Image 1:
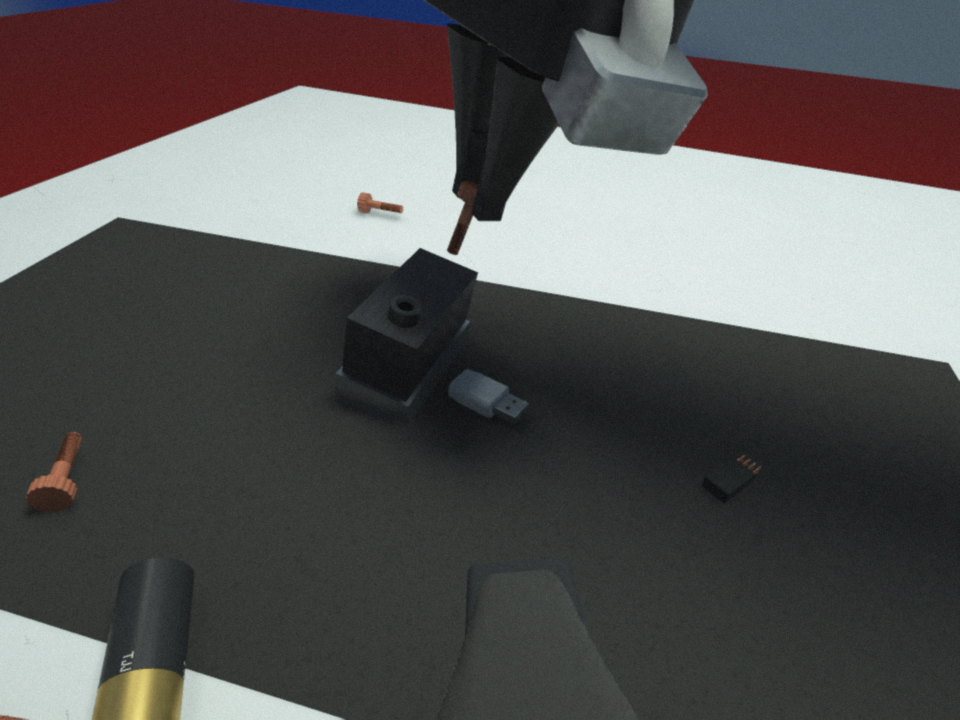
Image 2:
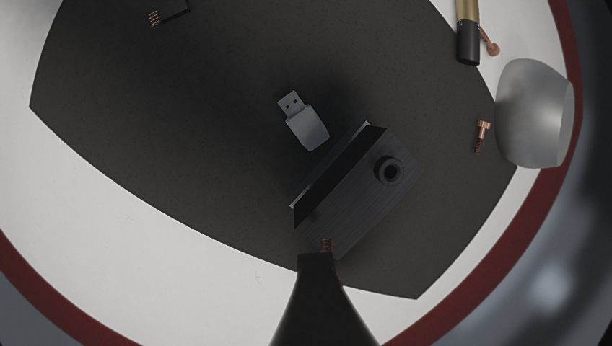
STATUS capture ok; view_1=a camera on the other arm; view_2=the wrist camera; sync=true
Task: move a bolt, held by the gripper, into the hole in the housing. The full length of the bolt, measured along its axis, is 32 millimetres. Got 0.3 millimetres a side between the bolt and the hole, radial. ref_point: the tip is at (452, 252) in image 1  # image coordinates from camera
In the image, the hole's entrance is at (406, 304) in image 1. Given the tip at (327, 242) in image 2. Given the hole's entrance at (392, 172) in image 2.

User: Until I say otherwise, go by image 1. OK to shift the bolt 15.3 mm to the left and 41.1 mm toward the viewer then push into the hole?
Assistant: Not yet. Swing the bolt's tail end 8.0° to the left and 8.4° toward the viewer, pivoting on its tip. Then make that move, and slide it straight in.
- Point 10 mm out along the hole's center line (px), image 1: (409, 285)
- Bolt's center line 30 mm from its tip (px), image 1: (475, 193)
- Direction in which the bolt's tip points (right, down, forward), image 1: [-0.36, 0.77, 0.52]
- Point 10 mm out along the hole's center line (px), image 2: (401, 178)
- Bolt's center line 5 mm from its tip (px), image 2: (327, 249)
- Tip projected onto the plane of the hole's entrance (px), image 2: (326, 237)
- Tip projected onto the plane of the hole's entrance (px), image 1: (450, 259)
